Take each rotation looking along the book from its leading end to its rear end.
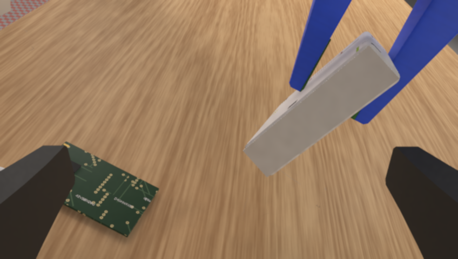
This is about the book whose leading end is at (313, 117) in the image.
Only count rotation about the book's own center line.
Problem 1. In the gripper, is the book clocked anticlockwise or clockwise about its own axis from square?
clockwise
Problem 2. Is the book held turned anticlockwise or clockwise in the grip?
clockwise
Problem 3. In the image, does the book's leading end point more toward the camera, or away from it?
toward
